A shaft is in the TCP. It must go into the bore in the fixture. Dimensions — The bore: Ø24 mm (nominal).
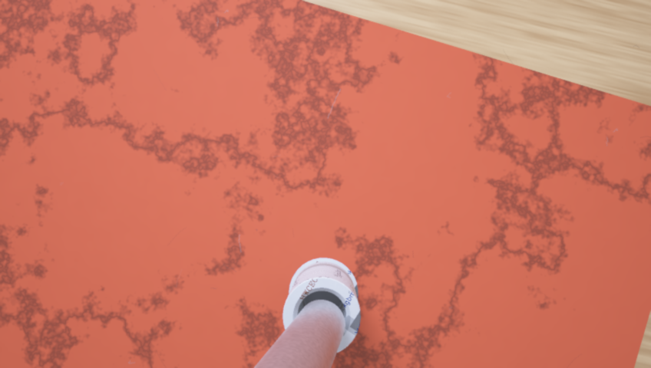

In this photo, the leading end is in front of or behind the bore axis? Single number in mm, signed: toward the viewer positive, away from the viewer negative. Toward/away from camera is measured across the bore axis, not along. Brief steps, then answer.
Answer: Leading end at x=321, y=323, bore at x=321, y=316
Gap along the axis ≈ 6.5 mm
Pushed straight in, it lands at x=322, y=319
Its miss has a component of 2.8 px away from the viewer
Scale that way ≈ 2.09 px/mm
Offset = 2.8 / 2.09 = 1.3 mm
Answer: -1.3
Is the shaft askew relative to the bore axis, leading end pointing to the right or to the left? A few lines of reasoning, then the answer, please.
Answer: Leading end at x=321, y=323
30 mm back along its center line: x=307, y=347
If it were straight, that would be at x=319, y=348
The difference has a component of 12.1 px to the left
At about 2.55 px/mm, that's 12.1 / 2.55 = 4.7 mm
Its tail end leans asin(4.7 / 30) = 9° that way, so its leading end points to the right
Answer: Right
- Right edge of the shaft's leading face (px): x=345, y=326
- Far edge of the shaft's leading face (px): x=319, y=347
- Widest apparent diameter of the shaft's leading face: 49 px
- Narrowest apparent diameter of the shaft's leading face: 46 px
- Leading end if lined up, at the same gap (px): x=321, y=320
